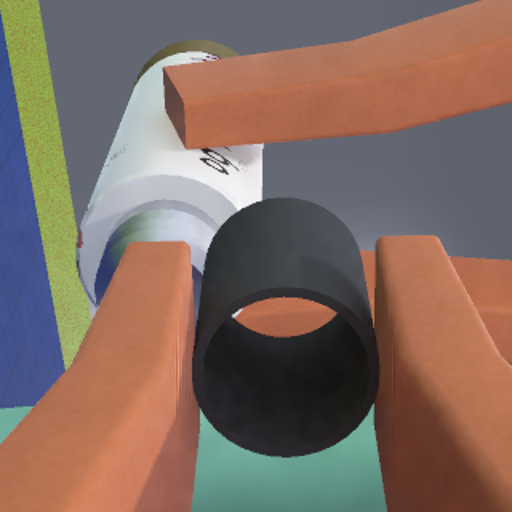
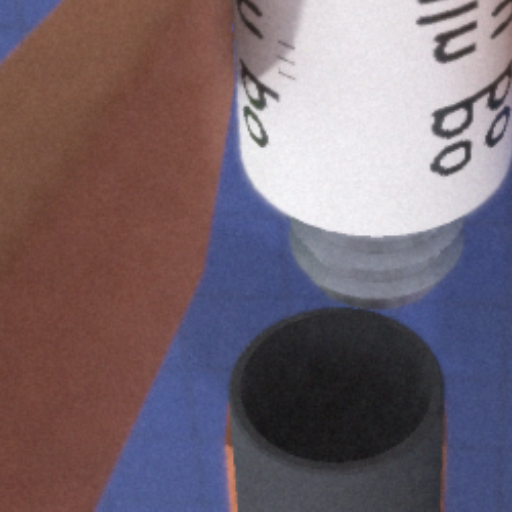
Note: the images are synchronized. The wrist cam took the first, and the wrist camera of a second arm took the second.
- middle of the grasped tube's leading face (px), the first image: (283, 272)
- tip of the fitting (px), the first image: (159, 302)
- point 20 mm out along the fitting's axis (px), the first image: (145, 372)
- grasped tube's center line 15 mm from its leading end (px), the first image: (284, 321)
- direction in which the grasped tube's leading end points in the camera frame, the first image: [0.00, -0.44, 0.90]
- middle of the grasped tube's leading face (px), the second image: (336, 384)
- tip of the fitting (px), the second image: (376, 259)
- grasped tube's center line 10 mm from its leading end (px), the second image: (338, 456)
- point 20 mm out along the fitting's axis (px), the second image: (376, 396)
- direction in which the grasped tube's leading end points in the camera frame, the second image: [0.00, -0.80, -0.61]
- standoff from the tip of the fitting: 0.2 mm
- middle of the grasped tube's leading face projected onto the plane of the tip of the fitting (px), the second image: (336, 383)
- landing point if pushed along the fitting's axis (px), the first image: (283, 272)

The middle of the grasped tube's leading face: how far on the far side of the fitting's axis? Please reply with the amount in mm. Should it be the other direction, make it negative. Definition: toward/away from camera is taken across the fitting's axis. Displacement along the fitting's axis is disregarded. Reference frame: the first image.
-5.5

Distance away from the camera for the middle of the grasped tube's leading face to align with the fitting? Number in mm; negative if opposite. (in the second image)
+15.4

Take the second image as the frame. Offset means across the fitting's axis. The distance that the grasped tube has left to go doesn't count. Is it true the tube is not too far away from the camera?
Yes

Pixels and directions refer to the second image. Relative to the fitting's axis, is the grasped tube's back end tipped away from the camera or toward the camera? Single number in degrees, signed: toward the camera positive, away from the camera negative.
0
